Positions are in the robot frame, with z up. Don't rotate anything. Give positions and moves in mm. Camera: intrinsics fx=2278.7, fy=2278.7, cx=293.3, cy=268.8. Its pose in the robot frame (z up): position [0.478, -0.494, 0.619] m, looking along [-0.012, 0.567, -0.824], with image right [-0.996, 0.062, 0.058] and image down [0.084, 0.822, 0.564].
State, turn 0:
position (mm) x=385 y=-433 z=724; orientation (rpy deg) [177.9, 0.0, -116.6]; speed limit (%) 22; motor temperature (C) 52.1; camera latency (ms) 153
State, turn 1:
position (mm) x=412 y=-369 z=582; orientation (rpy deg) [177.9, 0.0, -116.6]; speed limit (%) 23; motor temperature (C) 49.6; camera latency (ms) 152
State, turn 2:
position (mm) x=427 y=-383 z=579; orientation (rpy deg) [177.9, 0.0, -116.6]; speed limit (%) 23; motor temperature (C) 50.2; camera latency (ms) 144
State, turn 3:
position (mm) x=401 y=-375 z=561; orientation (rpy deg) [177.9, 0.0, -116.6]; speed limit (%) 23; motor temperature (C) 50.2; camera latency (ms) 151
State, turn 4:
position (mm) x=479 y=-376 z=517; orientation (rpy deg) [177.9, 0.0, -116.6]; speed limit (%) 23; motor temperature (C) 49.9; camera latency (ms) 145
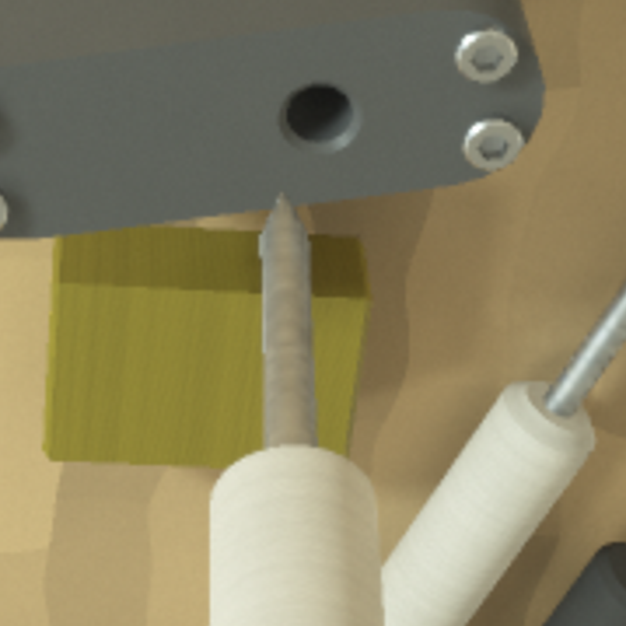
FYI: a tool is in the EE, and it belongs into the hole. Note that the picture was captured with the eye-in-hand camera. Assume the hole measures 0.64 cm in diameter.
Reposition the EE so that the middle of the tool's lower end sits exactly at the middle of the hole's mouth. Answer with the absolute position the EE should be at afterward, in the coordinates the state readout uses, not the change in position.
x=475 y=-375 z=502
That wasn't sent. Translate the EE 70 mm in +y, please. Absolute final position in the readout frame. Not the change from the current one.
x=479 y=-306 z=517
